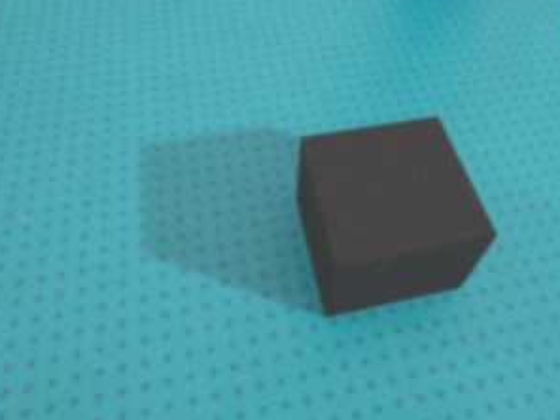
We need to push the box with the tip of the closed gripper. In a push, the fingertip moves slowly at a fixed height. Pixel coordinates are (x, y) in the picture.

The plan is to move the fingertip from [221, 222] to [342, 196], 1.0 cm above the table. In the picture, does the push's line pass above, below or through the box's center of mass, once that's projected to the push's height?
Above it

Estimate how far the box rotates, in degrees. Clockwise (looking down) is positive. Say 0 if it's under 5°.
45
